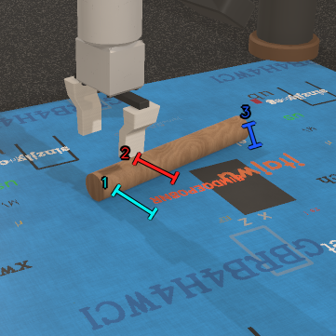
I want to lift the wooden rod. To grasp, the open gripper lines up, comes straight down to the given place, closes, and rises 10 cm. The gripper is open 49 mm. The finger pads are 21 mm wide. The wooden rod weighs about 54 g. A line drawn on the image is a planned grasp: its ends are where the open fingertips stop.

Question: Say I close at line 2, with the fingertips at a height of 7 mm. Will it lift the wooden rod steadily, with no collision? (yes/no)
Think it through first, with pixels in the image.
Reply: Open fingertips: (136, 158) and (174, 178)
Way in: clear.
The fingers overlap it by 18 mm from their tips.
Width at the pads: 24 mm
Once gripped, the pads press on it head-on.
Weight: about 54 g
Center of mass: (172, 155), 22 mm horizontally from the middle of where it's gripped
The pads can hold that.
Answer: yes
